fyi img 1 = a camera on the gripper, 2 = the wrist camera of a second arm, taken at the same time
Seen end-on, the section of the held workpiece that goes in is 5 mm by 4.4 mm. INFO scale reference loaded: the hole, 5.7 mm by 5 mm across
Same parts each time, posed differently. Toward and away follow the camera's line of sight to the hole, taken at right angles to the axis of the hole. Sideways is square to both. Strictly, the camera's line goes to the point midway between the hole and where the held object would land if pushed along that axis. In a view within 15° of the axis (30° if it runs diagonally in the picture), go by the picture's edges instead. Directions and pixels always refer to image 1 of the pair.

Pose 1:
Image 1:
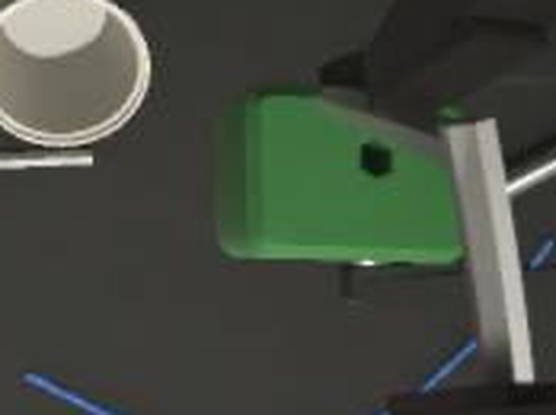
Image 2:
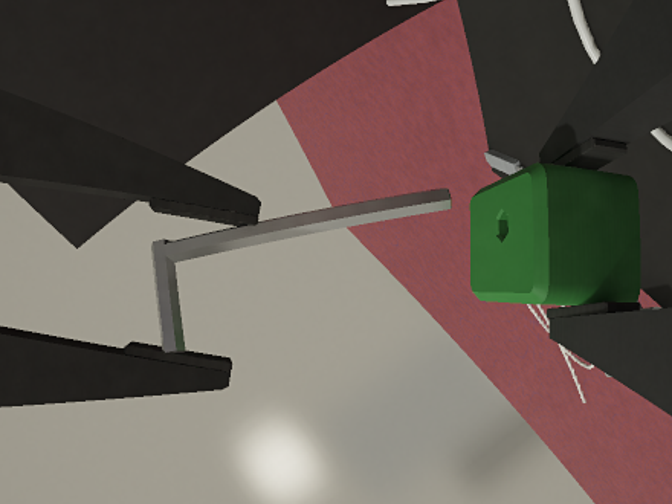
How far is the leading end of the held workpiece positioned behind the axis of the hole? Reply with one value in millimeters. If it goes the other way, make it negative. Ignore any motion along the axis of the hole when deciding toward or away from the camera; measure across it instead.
-6.9

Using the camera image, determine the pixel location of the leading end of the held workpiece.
(331, 102)

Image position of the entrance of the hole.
(376, 157)

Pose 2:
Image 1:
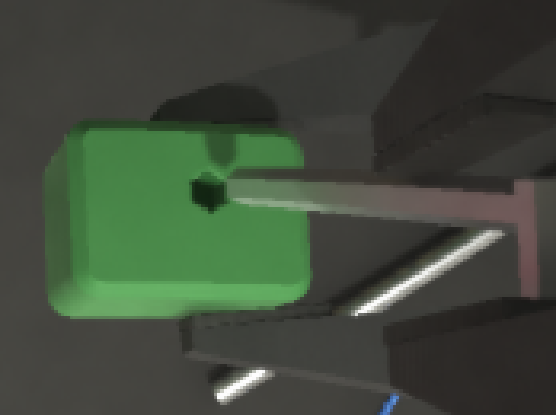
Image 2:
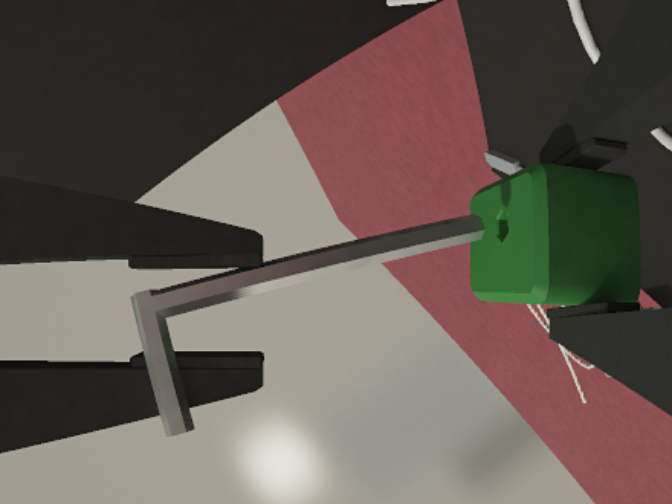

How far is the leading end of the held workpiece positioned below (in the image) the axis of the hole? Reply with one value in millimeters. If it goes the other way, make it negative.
0.7

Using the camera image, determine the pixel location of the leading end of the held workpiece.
(240, 185)

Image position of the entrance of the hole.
(209, 189)

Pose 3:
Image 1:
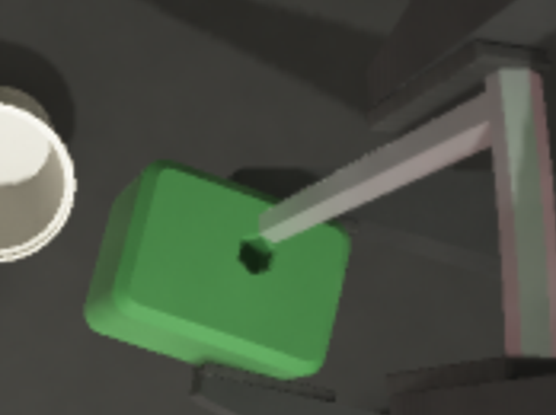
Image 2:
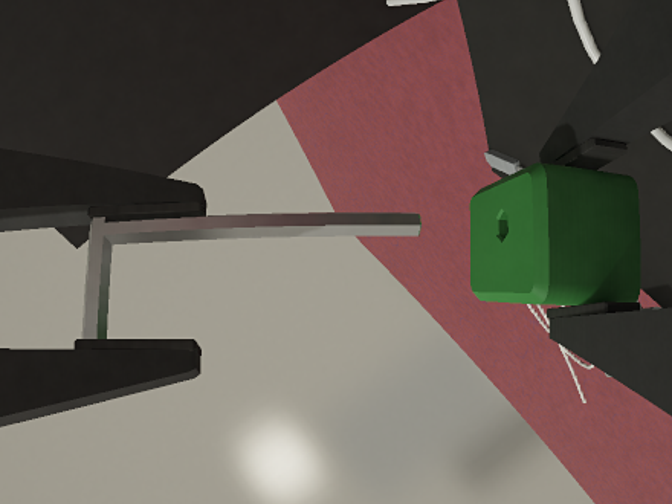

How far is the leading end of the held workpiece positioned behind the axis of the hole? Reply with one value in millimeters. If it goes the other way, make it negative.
-2.7

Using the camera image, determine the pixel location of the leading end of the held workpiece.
(273, 225)

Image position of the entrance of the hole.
(256, 253)

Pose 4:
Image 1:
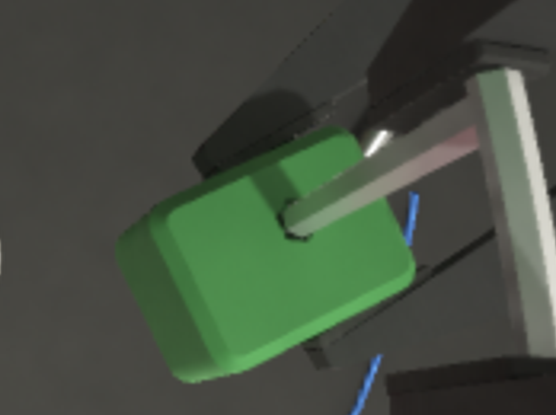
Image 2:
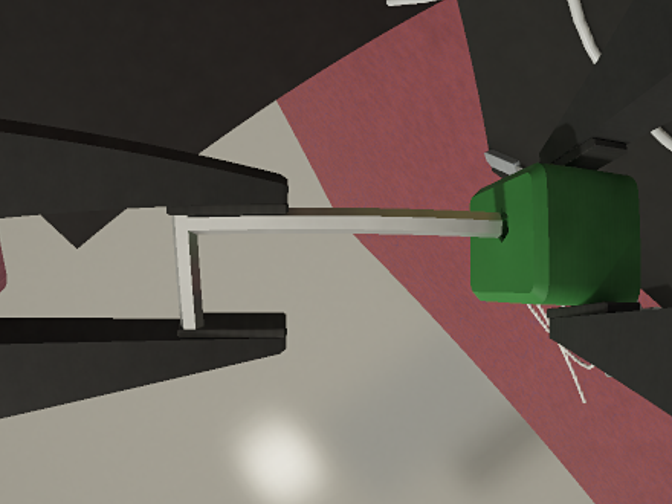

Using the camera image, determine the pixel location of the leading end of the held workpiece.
(298, 219)

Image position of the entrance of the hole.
(297, 219)

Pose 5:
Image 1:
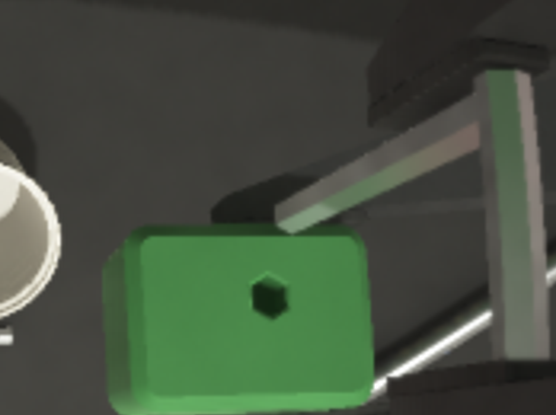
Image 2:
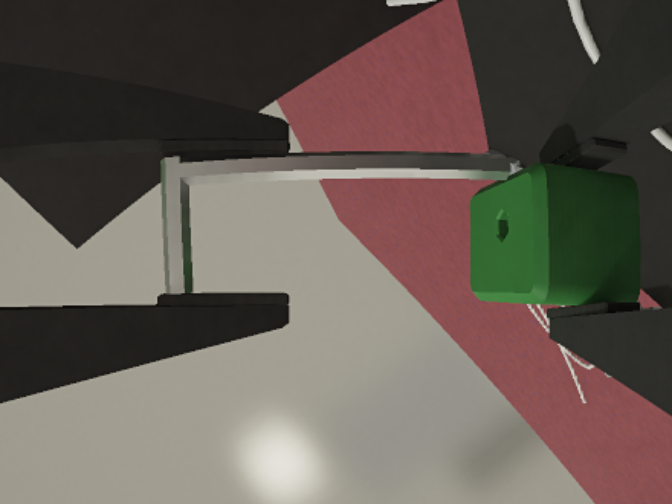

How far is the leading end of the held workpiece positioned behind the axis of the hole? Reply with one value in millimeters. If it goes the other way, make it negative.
8.3

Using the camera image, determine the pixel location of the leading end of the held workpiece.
(289, 216)

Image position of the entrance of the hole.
(270, 295)

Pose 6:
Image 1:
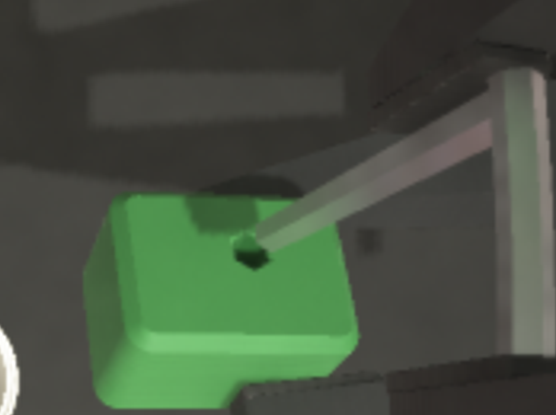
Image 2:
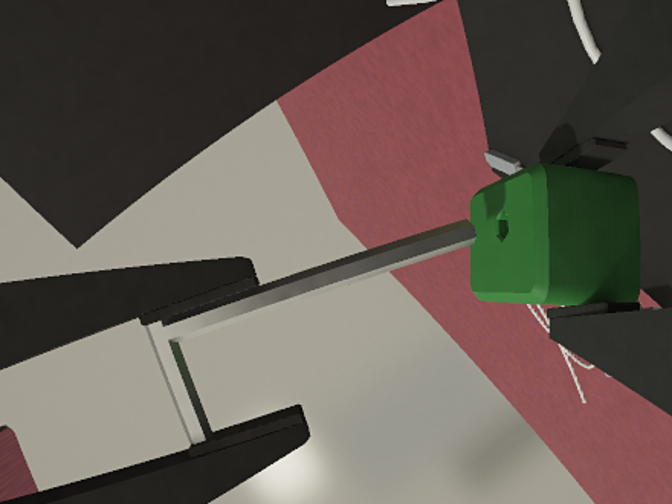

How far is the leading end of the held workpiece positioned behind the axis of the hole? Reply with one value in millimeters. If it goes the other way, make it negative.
-0.9

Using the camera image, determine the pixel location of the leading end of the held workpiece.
(270, 235)

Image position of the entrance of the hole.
(251, 249)
